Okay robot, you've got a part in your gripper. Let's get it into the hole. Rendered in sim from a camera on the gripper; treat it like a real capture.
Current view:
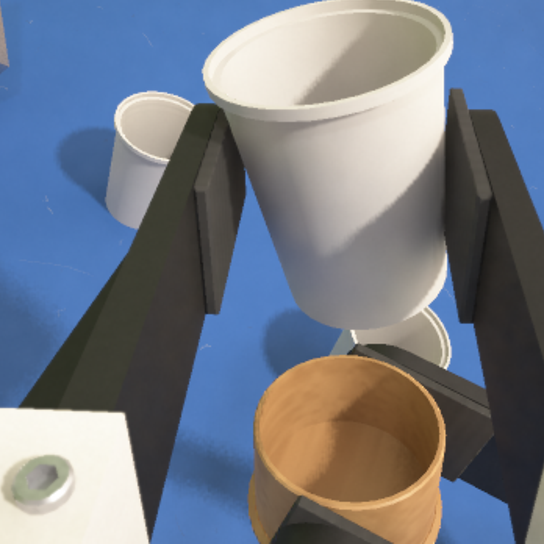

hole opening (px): (349, 422)
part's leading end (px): (367, 272)
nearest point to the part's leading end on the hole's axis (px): (355, 328)
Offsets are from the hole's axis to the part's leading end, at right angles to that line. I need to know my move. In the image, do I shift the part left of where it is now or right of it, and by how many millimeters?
Left of it, 1.5 mm
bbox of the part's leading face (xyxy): [290, 223, 446, 330]
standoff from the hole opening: 24.0 mm
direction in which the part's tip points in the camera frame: [0.18, 0.82, 0.54]
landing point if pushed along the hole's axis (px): (360, 362)
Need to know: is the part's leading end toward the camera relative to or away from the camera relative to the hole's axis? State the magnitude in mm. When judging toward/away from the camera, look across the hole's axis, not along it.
16.4 mm away
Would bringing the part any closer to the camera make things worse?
No
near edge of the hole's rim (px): (343, 501)
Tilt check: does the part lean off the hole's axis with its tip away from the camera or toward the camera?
away
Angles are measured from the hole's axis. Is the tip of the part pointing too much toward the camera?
No
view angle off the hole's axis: 41.0 deg
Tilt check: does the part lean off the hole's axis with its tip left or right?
right
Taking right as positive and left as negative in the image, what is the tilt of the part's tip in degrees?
11.1°
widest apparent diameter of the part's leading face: 157 px
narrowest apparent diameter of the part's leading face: 105 px
